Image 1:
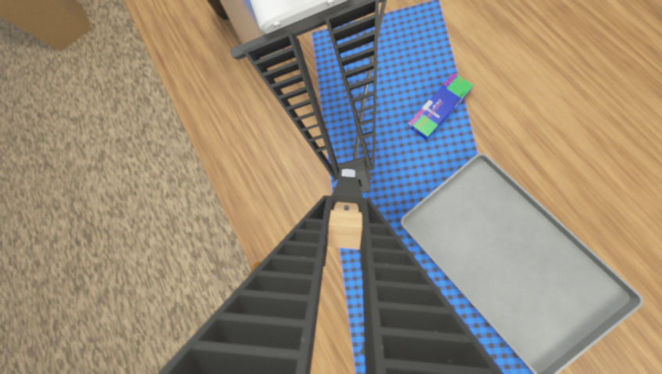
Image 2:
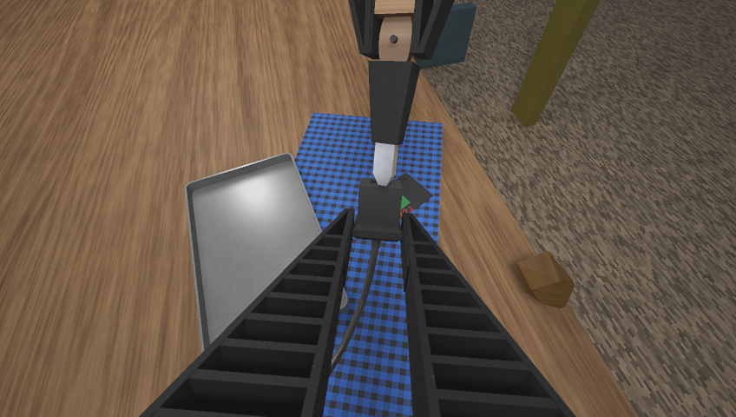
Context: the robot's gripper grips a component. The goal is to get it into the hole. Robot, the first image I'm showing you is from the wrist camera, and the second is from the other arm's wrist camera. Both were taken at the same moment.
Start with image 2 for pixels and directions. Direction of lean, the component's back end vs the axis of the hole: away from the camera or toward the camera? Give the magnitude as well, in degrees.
0 deg

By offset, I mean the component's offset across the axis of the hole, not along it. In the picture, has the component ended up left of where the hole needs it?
No

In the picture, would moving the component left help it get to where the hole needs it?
Yes

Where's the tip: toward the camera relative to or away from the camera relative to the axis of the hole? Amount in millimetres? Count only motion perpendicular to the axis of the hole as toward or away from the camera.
toward, 11.1 mm

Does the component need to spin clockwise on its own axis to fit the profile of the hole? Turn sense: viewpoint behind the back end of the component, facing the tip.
no

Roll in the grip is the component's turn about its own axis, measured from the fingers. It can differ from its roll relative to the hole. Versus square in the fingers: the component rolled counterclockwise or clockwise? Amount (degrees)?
0 deg

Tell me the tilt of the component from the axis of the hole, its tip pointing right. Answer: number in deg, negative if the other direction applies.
-1

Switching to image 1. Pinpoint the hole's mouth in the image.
(354, 184)

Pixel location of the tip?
(348, 170)

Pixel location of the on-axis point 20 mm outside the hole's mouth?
(355, 199)

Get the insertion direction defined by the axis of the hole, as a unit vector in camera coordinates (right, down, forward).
[0.07, -0.45, 0.89]

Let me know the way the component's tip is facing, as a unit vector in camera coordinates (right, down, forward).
[0.08, -0.46, 0.89]

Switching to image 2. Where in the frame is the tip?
(383, 184)

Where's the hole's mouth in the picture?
(380, 182)

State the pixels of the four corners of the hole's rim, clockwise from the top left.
(370, 180), (391, 181), (391, 184), (370, 182)

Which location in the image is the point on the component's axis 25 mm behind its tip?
(389, 118)

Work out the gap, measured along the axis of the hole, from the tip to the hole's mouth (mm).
1.4 mm

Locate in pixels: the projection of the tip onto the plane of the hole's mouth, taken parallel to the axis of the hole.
(382, 188)

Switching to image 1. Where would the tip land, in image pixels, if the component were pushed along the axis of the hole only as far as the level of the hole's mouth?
(348, 169)

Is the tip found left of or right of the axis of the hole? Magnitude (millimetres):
left, 4.0 mm

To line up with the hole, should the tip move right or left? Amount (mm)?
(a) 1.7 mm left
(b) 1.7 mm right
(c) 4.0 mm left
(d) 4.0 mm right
d
